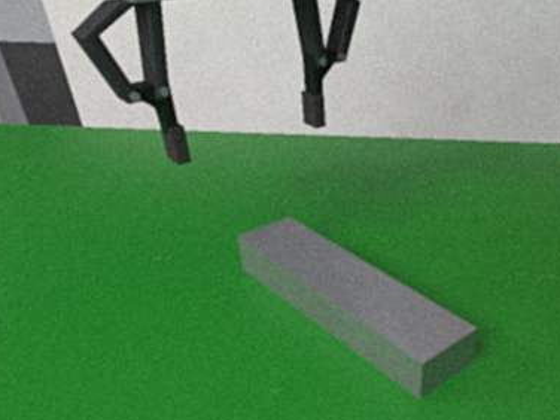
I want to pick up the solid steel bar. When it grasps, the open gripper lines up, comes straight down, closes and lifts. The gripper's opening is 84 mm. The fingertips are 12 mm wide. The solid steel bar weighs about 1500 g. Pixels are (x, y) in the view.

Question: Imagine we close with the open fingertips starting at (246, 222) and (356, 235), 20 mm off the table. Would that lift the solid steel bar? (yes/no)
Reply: no
